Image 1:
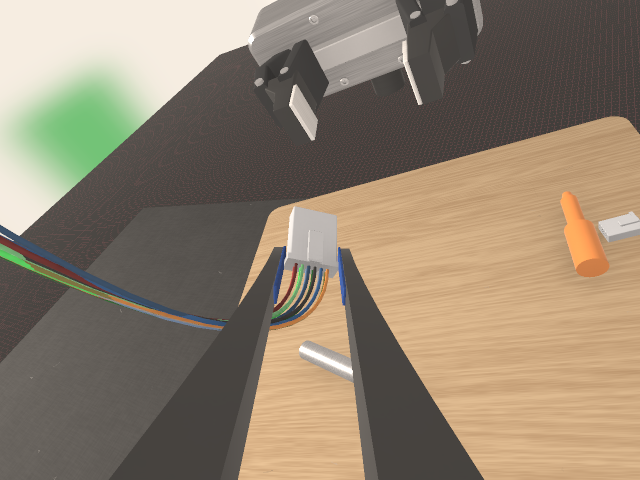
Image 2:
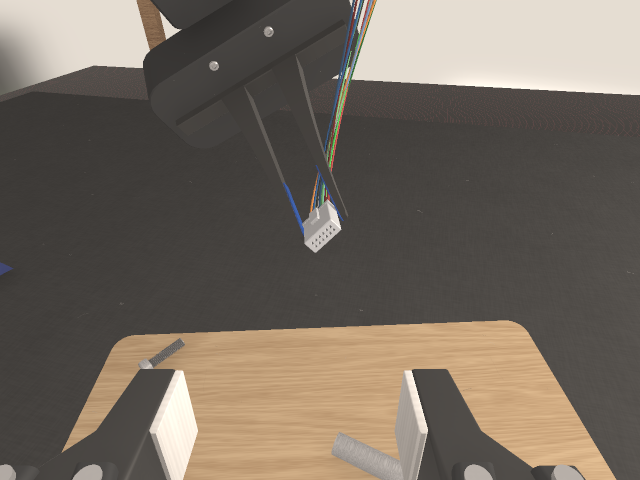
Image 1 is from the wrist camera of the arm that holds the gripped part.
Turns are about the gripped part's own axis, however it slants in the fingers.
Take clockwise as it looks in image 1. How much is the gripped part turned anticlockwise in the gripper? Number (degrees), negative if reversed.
-17
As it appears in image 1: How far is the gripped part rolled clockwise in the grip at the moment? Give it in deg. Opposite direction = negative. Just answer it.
17
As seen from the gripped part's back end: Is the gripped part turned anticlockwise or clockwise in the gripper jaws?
clockwise
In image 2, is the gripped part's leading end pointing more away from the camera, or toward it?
toward
